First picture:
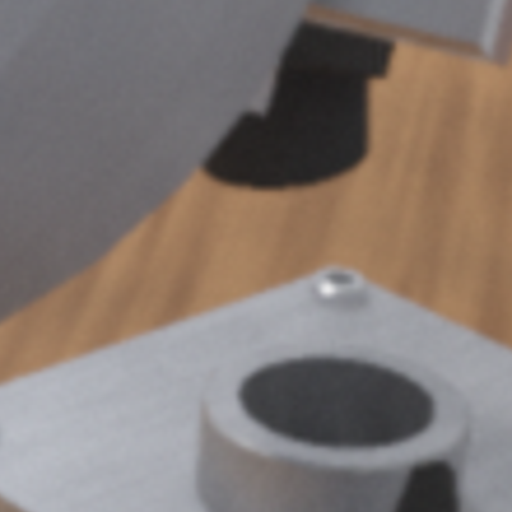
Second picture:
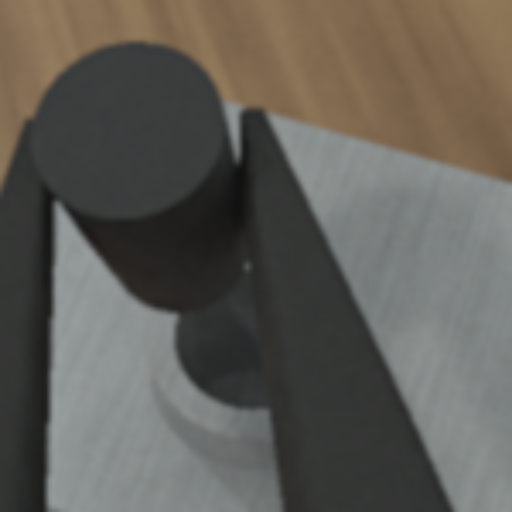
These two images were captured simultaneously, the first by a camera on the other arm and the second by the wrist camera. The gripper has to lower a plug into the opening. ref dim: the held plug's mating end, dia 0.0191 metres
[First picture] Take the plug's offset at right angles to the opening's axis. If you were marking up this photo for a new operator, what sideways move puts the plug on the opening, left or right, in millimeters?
Right, 7.6 mm
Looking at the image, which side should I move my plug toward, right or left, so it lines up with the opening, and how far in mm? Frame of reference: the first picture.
Right, 7.6 mm
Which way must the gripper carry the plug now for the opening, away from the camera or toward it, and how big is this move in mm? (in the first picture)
Toward the camera, 2.4 mm.
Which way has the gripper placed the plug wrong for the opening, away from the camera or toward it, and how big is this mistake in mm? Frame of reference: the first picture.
Away from the camera, 2.4 mm.
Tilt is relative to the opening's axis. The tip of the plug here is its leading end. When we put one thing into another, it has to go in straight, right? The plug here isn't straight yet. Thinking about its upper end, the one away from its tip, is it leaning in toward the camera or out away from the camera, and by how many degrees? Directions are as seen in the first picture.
In toward the camera, 4 degrees.
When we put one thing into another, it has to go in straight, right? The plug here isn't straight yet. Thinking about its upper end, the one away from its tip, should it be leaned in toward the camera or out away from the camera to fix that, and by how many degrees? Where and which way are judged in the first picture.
Out away from the camera, 4 degrees.
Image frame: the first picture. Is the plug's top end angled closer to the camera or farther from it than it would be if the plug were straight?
It's angled closer to the camera.
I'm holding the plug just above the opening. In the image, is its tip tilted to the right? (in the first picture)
Yes
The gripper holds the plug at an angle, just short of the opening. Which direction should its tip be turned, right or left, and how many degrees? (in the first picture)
Left, 9 degrees
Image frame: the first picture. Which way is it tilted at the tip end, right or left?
right
